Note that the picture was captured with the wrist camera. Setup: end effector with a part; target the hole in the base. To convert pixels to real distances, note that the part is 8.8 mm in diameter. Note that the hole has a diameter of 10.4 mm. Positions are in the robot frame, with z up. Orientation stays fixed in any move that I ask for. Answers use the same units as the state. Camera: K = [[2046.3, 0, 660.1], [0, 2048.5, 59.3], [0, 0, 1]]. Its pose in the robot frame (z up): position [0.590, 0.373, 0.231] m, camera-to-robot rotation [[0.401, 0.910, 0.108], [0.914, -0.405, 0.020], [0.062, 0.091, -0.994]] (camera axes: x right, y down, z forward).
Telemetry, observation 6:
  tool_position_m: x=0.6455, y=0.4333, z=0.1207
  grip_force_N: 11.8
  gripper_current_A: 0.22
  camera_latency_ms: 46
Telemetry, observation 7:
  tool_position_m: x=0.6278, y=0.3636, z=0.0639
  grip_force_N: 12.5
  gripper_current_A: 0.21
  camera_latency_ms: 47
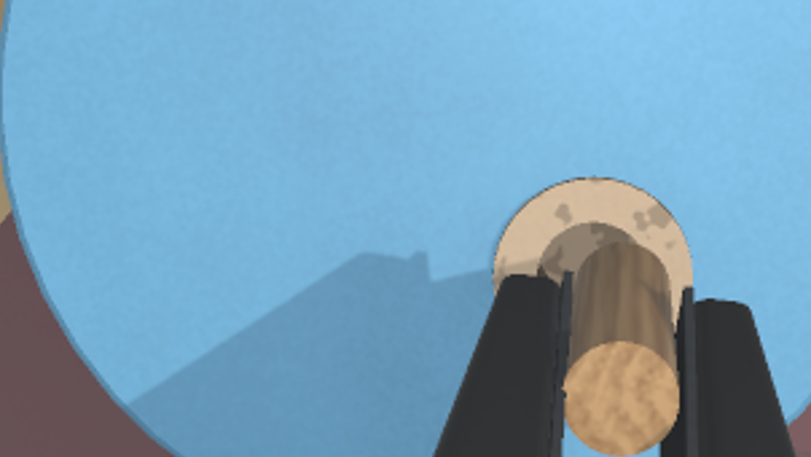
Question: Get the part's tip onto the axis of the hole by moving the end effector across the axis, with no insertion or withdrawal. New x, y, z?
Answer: x=0.6260, y=0.3615, z=0.0639
